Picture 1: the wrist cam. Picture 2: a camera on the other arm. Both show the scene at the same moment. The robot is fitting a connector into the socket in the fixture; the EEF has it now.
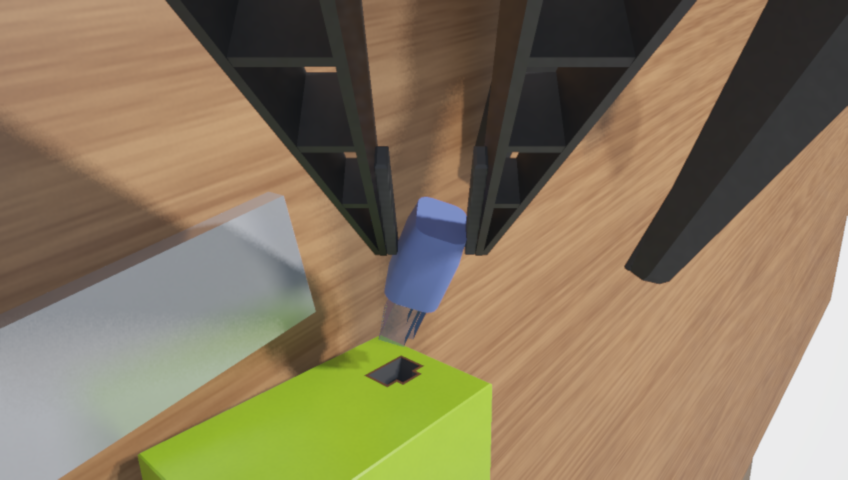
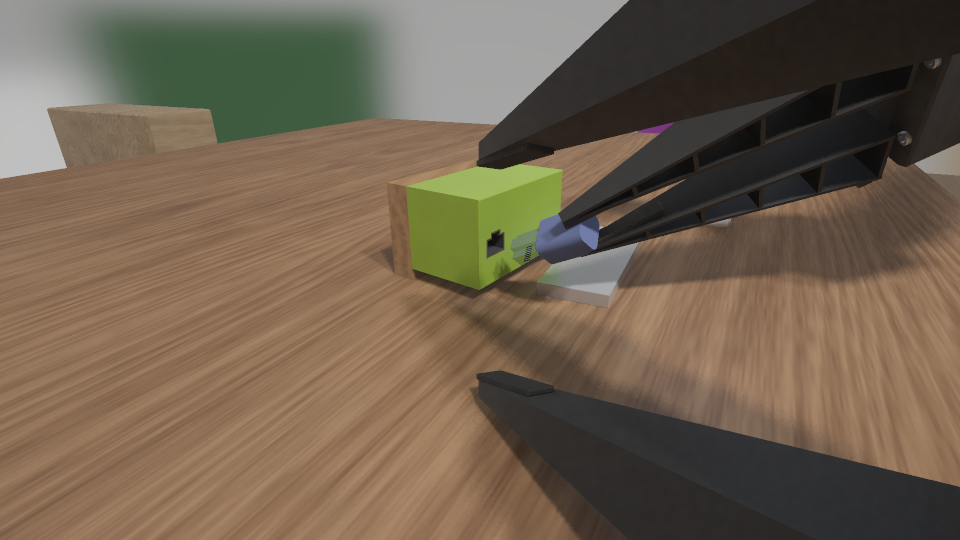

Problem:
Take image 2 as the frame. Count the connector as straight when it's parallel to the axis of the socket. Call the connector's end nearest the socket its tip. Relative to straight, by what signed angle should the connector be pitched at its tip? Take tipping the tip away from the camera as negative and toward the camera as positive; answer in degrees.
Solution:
+13°
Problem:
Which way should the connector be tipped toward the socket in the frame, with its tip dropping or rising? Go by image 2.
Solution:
rising
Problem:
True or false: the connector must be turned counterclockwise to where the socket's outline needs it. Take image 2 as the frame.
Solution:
False
